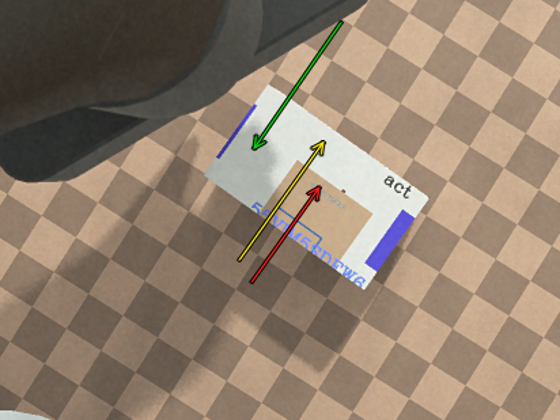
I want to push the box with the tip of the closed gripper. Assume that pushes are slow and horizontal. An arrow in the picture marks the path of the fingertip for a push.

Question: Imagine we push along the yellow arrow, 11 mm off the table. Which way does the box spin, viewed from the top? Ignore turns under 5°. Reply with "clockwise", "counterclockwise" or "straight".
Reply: clockwise
